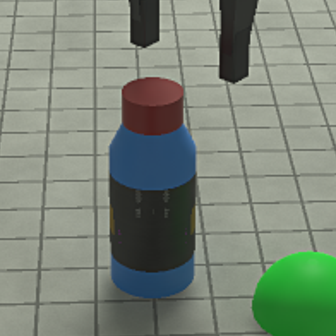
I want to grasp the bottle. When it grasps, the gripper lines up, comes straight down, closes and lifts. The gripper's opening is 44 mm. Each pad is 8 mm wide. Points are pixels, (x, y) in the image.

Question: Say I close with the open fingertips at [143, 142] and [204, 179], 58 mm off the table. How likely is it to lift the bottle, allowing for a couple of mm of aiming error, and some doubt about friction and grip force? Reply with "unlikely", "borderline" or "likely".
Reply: borderline
